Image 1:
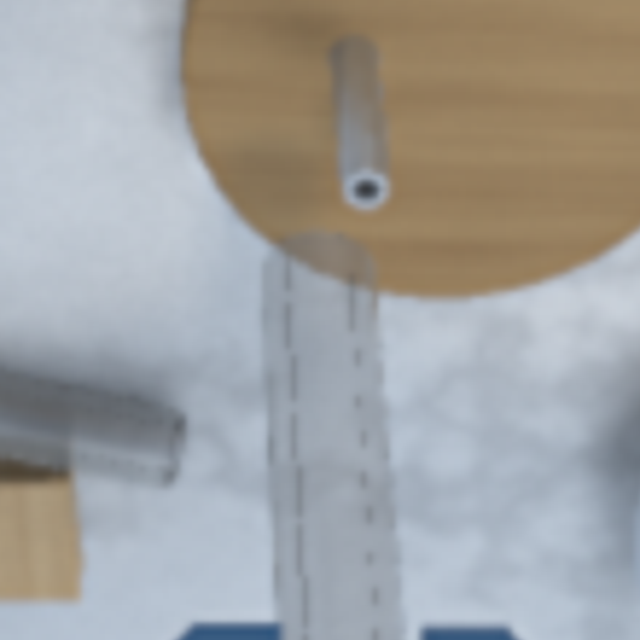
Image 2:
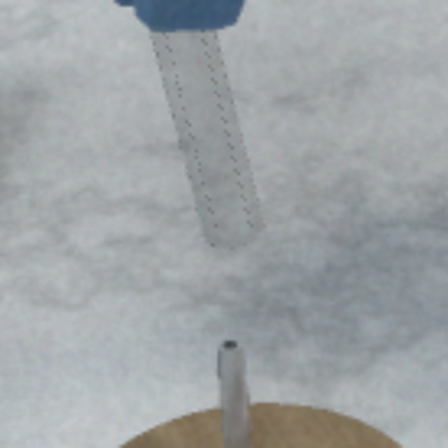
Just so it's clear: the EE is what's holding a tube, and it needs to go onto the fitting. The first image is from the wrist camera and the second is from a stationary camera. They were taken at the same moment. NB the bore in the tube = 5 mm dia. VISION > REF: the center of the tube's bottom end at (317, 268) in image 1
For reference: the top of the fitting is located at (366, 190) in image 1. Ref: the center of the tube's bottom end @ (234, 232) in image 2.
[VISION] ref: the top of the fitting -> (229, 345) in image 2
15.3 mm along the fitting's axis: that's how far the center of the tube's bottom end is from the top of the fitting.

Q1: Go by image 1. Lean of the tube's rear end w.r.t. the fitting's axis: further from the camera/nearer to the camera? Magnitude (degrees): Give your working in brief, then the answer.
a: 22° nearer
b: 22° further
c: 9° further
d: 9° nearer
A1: Leading end at (317, 268)
30 mm back along its center line: (337, 586)
If it were straight, that would be at (334, 542)
The difference has a component of 47.5 px further from the camera
At about 10.09 px/mm, that's 47.5 / 10.09 = 4.7 mm
Its rear end leans asin(4.7 / 30) = 9° that way, so its leading end points nearer to the camera
So: c

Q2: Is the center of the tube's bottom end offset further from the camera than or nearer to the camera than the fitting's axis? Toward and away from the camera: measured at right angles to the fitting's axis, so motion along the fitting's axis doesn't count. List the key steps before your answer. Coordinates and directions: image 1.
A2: Image 1: leading end at (317, 268), fitting at (366, 190)
Image 2: leading end at (234, 232), fitting at (229, 345)
Let g be the gap along the axis, d the offset away from image 1's camera, and s the offset to the right in image 1
s ≈ -4.4 mm
In image 1 it looks 5.5 mm out along the axis: 0.59 g + 0.81 d + 0.02 s = 5.5
In image 2 it looks 16.0 mm out along the axis: 0.86 g - 0.21 d - 0.47 s = 16.0
Solving: g = 15.2 mm, d = -4.2 mm
So: Nearer
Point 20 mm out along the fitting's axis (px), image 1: (380, 344)
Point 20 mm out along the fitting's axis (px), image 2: (219, 223)
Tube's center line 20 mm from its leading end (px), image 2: (204, 113)
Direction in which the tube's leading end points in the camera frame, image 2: [0.20, 0.86, 0.48]
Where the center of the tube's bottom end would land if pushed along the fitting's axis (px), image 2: (241, 323)
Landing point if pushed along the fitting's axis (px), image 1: (310, 152)
